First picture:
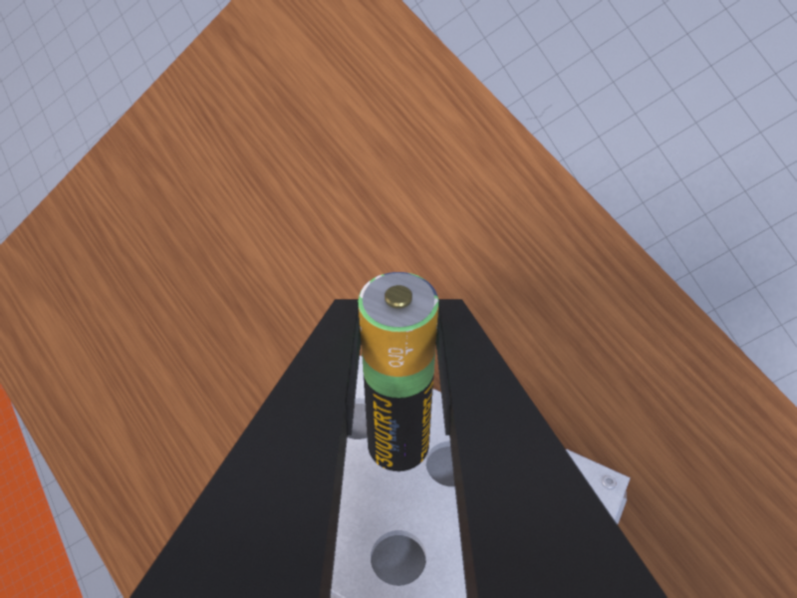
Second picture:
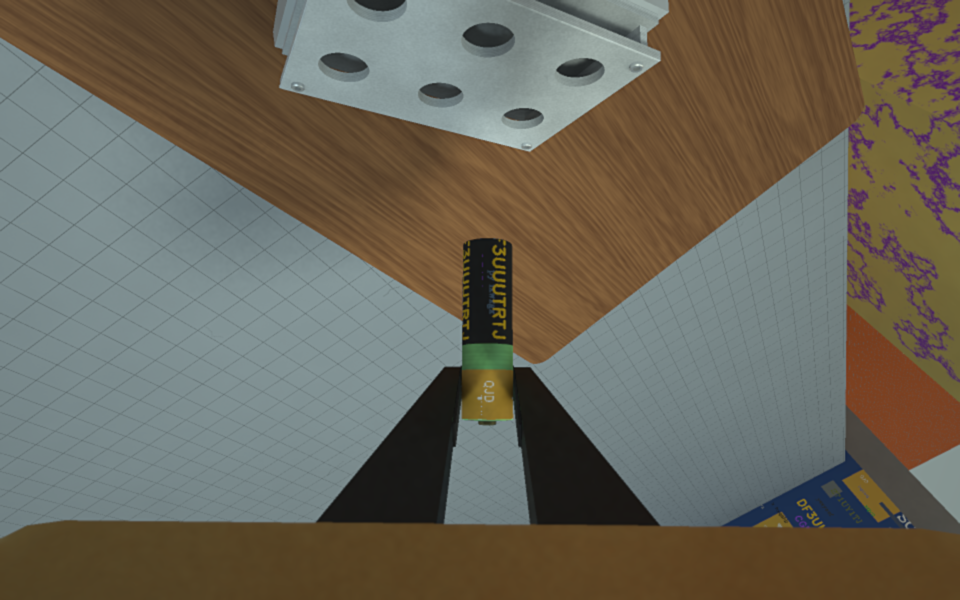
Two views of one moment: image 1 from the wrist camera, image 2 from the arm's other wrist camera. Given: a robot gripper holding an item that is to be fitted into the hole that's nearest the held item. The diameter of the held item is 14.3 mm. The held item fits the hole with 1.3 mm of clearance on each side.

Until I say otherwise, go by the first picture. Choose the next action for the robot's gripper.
It's lined up and straight, so guide it straight in.
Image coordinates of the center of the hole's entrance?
[398, 557]
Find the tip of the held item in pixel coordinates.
[398, 444]
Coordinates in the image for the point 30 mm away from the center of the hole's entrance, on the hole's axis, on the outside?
[398, 512]
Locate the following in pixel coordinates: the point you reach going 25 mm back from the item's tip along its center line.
[398, 381]
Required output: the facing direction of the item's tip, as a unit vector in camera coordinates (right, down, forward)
[0.00, 0.67, 0.74]
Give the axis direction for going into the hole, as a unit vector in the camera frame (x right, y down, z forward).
[0.00, 0.67, 0.74]
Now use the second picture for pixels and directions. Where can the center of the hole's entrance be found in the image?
[488, 40]
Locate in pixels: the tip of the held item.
[487, 244]
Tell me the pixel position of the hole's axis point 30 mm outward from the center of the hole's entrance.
[487, 130]
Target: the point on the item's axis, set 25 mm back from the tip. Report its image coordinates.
[487, 329]
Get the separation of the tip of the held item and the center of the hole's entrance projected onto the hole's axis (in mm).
66 mm
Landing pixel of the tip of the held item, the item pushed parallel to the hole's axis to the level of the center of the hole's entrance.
[488, 40]
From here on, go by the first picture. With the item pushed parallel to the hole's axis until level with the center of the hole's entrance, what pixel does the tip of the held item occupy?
[398, 557]
